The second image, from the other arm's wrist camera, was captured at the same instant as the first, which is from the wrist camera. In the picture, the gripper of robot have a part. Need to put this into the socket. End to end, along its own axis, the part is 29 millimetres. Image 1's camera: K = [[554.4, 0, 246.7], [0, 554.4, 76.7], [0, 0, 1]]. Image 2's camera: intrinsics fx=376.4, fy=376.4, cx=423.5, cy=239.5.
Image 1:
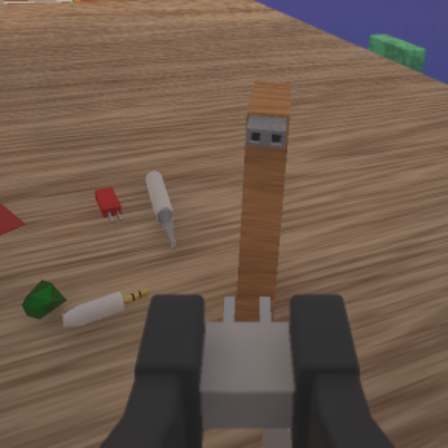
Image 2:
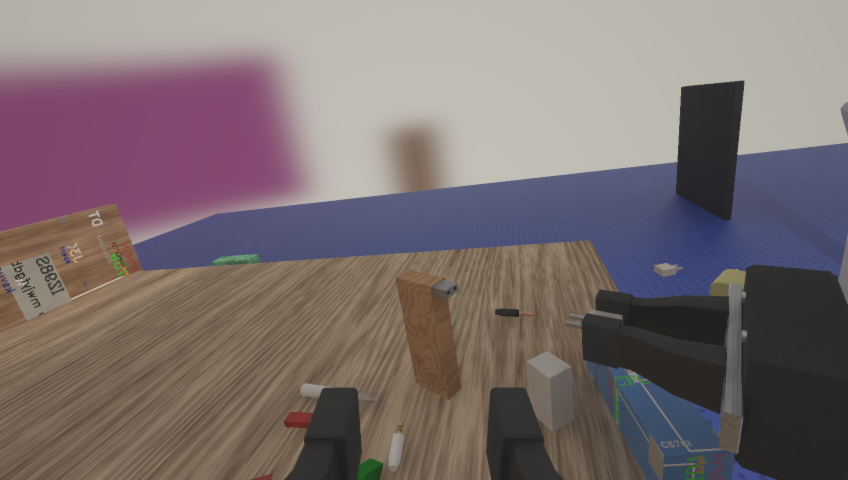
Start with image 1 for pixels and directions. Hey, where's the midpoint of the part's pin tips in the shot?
(247, 300)

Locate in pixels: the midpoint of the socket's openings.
(265, 138)

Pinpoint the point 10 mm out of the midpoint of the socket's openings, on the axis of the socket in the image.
(264, 149)

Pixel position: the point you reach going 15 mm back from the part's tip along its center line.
(247, 351)

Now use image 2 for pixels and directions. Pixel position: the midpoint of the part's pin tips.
(567, 319)

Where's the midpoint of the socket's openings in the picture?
(452, 290)

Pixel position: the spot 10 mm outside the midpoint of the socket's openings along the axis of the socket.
(462, 293)

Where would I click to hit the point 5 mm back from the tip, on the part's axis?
(576, 321)

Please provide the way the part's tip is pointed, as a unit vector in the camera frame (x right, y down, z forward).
[-0.78, -0.08, 0.62]

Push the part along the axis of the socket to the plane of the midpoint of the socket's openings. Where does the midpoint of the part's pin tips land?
(453, 290)

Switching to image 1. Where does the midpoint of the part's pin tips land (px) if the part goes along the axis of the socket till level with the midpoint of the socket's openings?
(268, 139)

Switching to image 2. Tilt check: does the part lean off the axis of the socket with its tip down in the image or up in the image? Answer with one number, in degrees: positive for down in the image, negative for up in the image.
3

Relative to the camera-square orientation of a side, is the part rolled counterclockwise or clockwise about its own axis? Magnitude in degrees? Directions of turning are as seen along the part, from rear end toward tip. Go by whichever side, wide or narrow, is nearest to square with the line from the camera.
36° counterclockwise

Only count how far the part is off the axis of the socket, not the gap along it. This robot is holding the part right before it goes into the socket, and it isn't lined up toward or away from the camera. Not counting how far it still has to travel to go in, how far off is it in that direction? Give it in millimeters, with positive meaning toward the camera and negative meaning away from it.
-1.1 mm

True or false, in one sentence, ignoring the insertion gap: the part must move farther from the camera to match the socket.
False, it must not move farther from the camera.

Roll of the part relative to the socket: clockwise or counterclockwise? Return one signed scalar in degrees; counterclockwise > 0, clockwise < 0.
3

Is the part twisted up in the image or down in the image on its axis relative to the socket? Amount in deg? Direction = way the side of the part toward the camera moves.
3° down
